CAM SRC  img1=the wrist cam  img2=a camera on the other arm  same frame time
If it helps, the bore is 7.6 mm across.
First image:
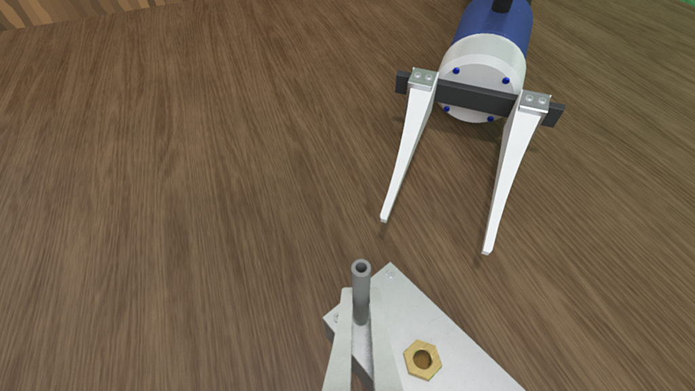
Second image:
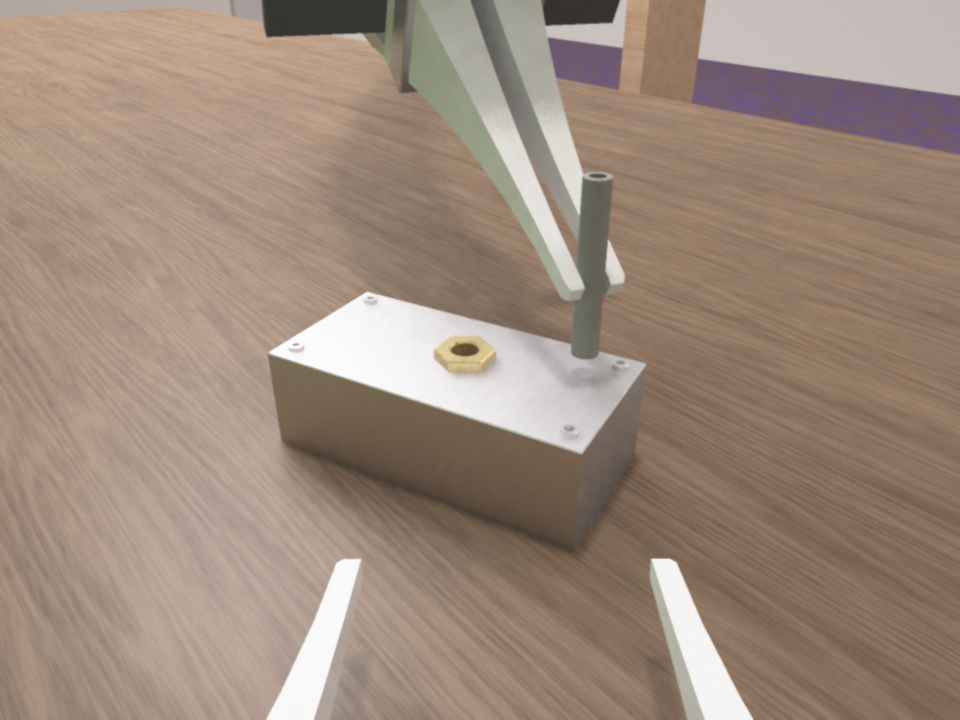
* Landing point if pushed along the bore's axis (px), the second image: (583, 363)
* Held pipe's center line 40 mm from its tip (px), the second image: (596, 200)
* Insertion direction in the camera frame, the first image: [0.03, 0.64, 0.77]
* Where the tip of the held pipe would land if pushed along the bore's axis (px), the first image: (360, 317)

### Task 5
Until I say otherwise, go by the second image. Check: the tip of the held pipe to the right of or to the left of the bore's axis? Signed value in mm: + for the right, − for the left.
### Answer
31

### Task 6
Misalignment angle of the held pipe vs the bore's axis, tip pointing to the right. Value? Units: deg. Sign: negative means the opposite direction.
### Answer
0
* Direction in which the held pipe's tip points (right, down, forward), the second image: [0.00, 0.87, 0.49]
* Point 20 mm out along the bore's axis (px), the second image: (464, 279)
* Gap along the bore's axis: 3 mm
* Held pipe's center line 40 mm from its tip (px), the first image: (361, 274)
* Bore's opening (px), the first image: (422, 358)
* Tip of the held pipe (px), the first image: (360, 314)
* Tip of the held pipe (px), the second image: (584, 352)

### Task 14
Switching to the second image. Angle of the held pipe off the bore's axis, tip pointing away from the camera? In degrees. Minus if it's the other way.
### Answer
0

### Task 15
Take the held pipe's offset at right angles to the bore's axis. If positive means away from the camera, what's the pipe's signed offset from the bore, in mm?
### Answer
-6 mm
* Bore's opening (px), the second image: (464, 348)

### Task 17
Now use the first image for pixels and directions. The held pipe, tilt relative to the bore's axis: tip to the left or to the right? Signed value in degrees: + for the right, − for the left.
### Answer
0

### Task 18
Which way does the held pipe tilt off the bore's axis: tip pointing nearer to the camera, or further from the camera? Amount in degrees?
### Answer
Further, 1°
